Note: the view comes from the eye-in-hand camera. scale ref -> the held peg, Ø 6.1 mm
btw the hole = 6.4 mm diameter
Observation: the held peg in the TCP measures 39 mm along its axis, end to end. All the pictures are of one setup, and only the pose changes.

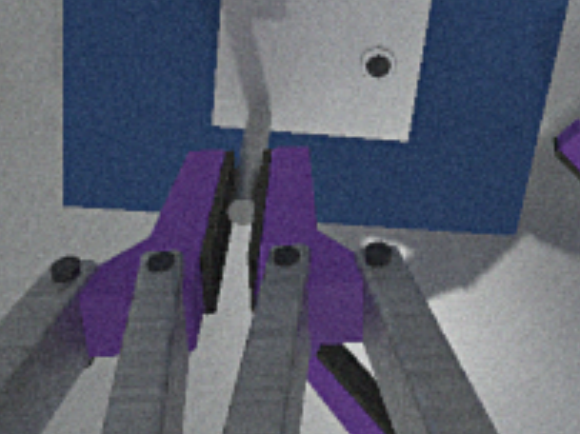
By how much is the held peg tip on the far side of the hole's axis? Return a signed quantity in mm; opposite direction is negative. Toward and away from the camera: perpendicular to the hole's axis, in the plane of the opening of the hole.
13.2
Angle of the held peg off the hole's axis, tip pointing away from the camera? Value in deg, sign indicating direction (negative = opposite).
0
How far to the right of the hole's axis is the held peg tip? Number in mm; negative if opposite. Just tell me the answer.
-29.9

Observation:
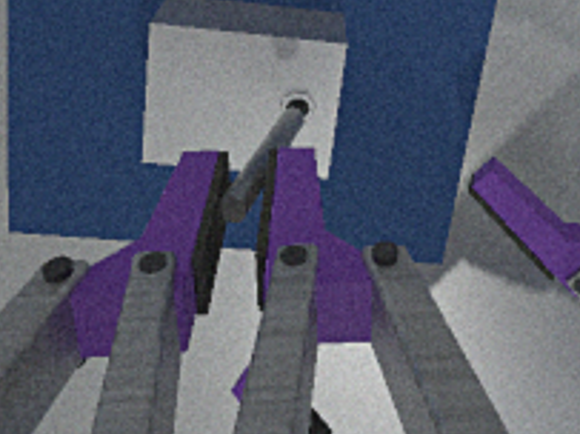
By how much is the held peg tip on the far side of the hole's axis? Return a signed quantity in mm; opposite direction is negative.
-2.8
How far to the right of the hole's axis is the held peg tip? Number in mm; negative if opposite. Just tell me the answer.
-0.9

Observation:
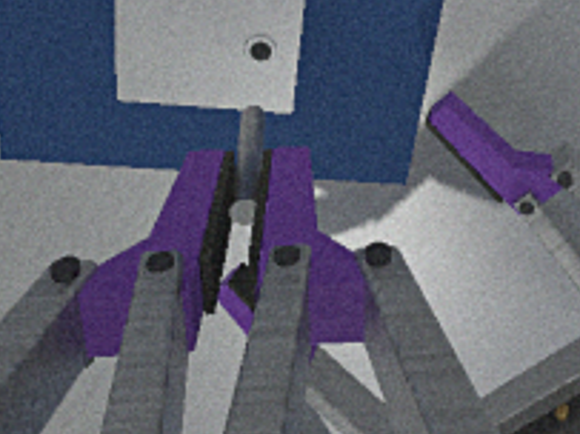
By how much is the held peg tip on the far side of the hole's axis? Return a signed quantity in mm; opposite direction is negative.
3.7
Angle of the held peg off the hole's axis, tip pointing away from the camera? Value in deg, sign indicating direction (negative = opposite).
7
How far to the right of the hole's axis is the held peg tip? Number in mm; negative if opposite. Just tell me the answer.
0.6

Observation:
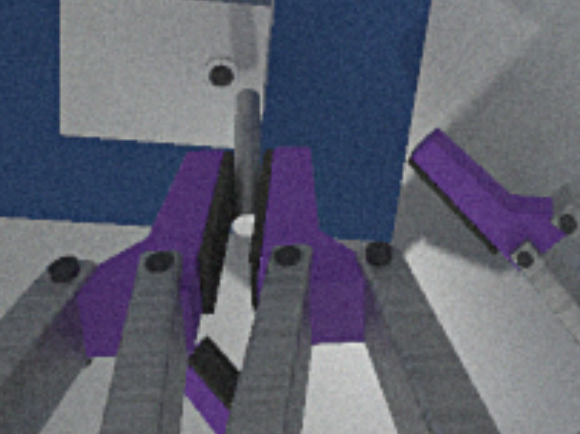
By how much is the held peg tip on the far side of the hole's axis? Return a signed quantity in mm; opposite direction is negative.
1.3
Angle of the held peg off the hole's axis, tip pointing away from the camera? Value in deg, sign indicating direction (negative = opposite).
-11
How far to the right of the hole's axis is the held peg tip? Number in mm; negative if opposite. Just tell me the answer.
7.8

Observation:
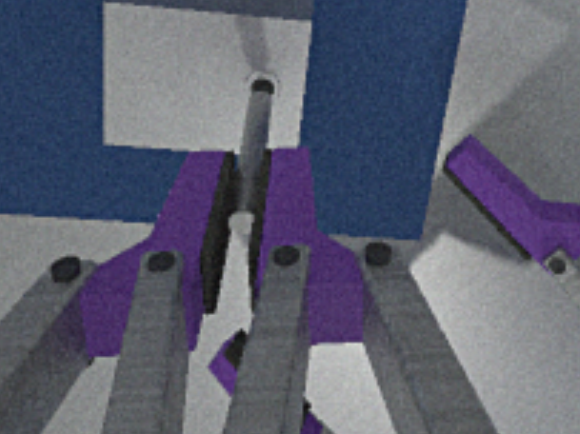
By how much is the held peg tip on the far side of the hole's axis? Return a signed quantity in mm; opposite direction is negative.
0.0
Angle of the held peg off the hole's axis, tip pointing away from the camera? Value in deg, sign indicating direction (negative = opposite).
-8
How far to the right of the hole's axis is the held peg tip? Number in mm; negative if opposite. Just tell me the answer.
0.0

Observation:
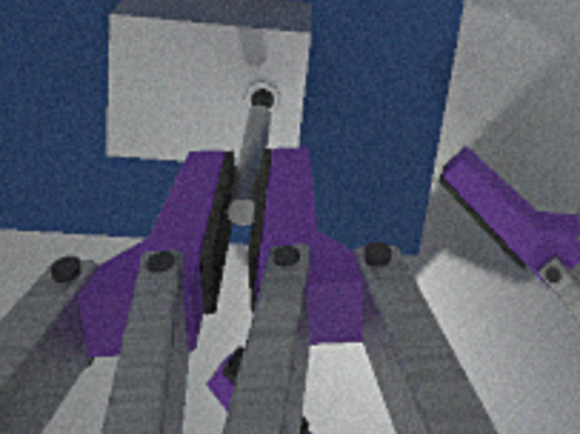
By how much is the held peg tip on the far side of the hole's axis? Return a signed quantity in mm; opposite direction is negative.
0.0
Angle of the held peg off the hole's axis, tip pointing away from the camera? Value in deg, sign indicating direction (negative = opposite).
0
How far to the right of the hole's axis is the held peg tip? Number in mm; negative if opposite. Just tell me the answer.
0.0

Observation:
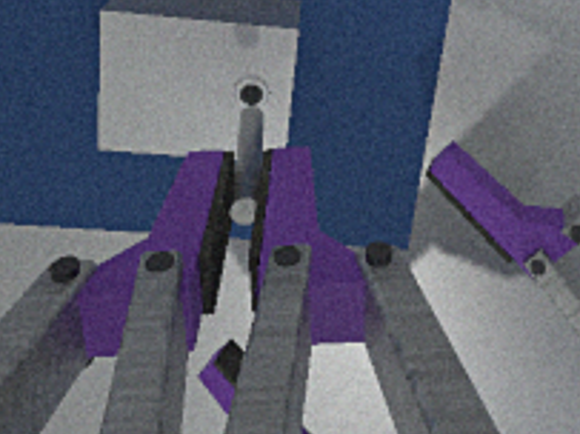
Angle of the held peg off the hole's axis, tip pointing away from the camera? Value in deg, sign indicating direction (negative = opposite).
1
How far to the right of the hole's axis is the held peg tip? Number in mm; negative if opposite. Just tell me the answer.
1.2

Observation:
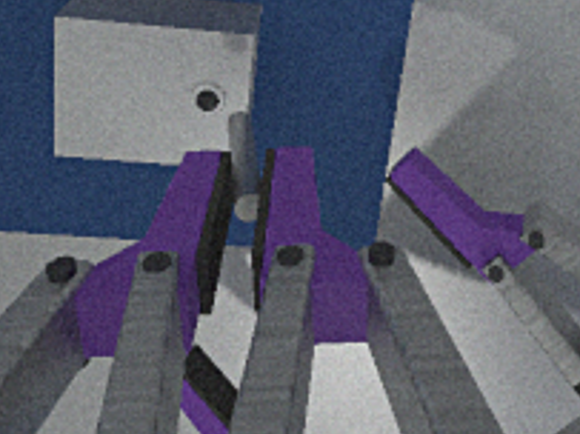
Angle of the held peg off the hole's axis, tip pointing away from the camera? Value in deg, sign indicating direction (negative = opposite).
6
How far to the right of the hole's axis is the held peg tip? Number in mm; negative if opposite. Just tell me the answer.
9.4
